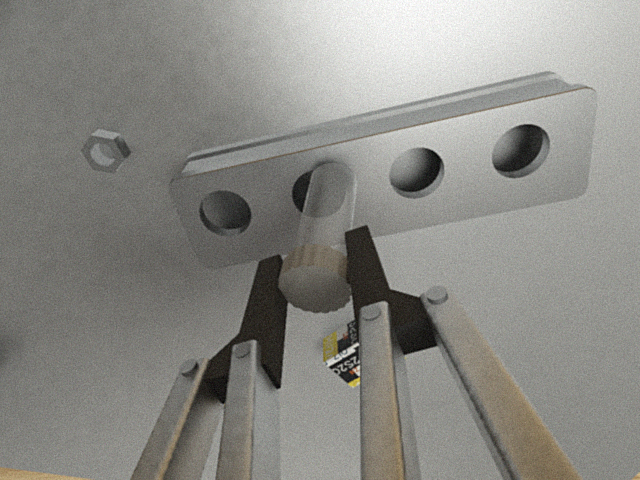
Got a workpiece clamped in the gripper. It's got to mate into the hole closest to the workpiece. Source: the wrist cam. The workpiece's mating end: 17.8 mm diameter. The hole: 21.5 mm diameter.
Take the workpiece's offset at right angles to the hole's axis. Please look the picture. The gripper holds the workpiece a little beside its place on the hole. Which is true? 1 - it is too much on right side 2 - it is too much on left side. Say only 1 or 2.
1
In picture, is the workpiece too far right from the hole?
Yes
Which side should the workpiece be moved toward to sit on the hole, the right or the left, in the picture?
left
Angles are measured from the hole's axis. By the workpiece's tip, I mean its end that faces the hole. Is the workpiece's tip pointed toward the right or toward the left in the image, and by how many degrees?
Toward the right, 9°
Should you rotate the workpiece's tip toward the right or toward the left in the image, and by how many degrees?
Toward the left, 9°
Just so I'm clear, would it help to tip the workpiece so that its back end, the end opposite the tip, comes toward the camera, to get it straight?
Yes
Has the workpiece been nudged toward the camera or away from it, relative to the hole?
Toward it
